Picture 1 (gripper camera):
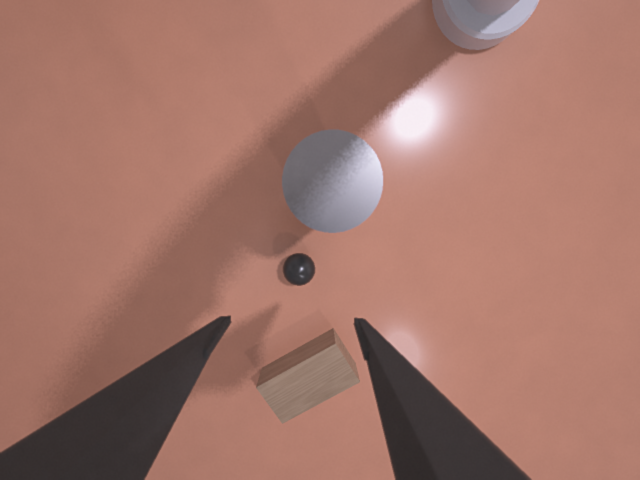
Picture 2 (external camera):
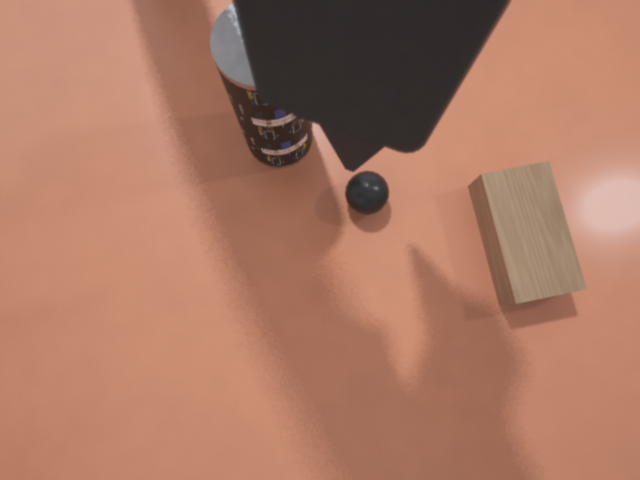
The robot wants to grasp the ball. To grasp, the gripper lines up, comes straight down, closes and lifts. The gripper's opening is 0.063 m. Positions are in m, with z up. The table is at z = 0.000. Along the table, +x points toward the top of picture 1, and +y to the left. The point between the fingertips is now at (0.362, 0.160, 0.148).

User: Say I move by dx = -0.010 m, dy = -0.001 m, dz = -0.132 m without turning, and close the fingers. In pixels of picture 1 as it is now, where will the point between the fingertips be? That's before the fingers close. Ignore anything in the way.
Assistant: (304, 268)

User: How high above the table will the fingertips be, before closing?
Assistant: 0.016 m

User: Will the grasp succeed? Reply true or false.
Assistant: true
